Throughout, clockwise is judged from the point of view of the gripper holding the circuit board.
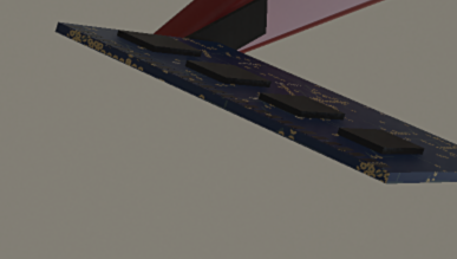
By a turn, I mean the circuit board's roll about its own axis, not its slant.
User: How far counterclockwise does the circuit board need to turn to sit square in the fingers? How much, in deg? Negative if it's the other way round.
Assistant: -7.0
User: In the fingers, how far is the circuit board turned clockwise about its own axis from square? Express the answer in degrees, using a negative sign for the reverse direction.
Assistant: -7.0
